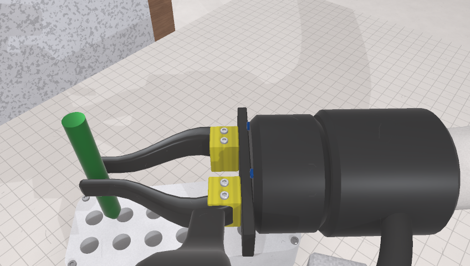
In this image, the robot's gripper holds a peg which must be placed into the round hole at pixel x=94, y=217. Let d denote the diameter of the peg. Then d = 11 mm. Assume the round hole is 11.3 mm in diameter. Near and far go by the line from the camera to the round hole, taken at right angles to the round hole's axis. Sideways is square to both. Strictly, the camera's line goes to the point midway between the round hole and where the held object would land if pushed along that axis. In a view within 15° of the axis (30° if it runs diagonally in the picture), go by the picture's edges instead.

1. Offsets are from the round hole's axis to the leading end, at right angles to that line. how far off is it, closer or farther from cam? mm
closer, 9 mm

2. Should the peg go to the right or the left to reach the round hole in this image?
The left
